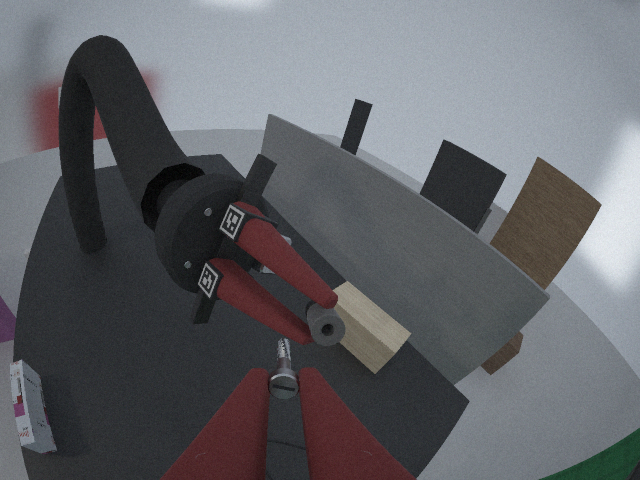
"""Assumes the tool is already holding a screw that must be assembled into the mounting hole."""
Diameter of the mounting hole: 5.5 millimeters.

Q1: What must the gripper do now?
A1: Move the screw 19.0 mm to the right and 1.0 mm nearer to the camera. Then push it straight in.

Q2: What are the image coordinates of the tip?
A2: (283, 343)

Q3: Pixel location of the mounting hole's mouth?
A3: (328, 331)

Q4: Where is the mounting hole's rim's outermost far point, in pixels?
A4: (329, 336)

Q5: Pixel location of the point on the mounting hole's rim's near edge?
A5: (327, 325)

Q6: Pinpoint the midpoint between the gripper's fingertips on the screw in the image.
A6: (284, 381)

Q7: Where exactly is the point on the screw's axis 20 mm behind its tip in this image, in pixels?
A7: (283, 366)

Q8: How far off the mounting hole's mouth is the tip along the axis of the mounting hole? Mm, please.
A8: 1.4 mm

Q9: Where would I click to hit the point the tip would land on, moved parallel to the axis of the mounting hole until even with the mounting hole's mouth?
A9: (283, 342)

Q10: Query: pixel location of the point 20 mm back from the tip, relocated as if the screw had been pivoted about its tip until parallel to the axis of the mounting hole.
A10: (283, 366)
